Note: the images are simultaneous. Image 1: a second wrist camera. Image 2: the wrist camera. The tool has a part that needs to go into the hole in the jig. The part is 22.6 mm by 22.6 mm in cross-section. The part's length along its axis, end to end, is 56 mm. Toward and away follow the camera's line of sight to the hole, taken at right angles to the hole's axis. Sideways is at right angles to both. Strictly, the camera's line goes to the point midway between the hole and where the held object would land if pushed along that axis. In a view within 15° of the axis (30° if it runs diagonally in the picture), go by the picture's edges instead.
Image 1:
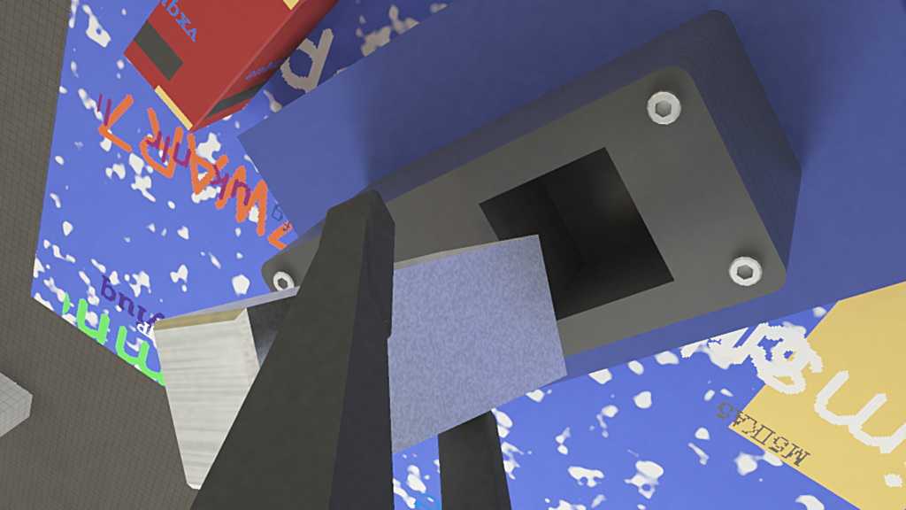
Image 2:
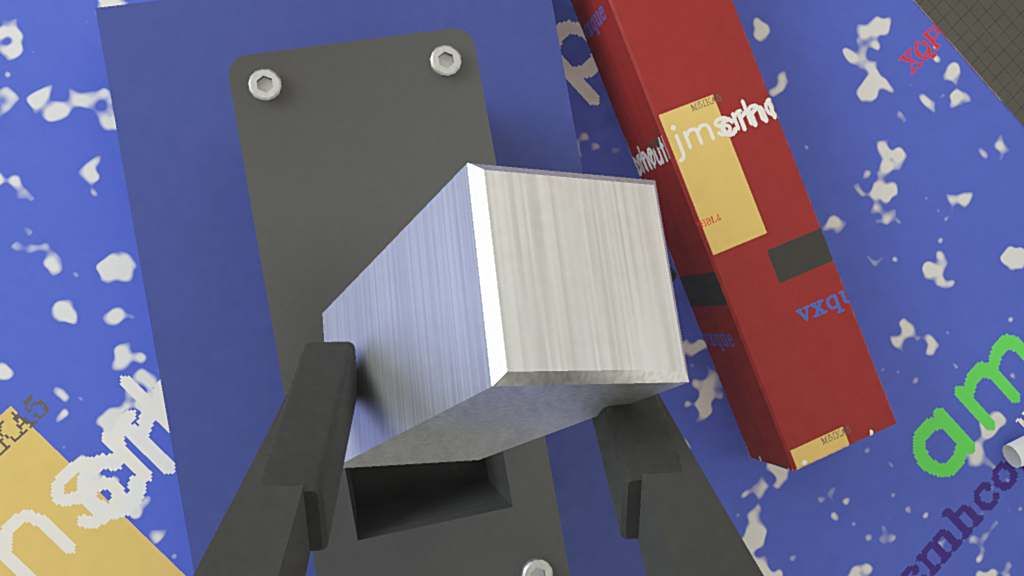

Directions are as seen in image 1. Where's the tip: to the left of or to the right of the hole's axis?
Left
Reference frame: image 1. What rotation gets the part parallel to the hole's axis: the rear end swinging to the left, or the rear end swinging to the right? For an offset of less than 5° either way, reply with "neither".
Right
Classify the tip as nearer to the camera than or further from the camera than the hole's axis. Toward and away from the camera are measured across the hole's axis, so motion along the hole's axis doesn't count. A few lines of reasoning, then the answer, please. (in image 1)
Tip at (503,308), hole at (573,241)
Gap along the axis ≈ 13.5 mm
Pushed straight in, it lands at (529,273)
Its miss has a component of 52.1 px further from the camera
Scale that way ≈ 4.88 px/mm
Offset = 52.1 / 4.88 = 10.7 mm
Answer: Further
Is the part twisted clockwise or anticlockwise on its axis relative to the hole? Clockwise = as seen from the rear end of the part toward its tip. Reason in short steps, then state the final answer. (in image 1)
Across its tip, its midline runs from (491,249) to (516,368)
Matched to the hole, that would run from (485,251) to (522,367)
So it's rolled about 8° clockwise
Answer: Clockwise
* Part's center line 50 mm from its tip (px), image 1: (248,394)
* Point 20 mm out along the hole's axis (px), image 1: (538,293)
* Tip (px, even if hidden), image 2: (399,389)
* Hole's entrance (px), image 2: (422,445)
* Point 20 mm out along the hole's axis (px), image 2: (433,462)
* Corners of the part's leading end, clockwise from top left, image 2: (328,322), (455,324), (468,453), (337,461)
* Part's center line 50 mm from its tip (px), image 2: (559,288)
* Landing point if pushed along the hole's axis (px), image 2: (394,383)
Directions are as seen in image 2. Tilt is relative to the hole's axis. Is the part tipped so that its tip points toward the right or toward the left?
Its tip points toward the left.
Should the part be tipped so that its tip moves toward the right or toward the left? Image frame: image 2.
Its tip should move toward the right.
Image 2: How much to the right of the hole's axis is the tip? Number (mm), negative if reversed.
-4.5
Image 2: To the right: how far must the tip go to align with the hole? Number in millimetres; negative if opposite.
+4.5
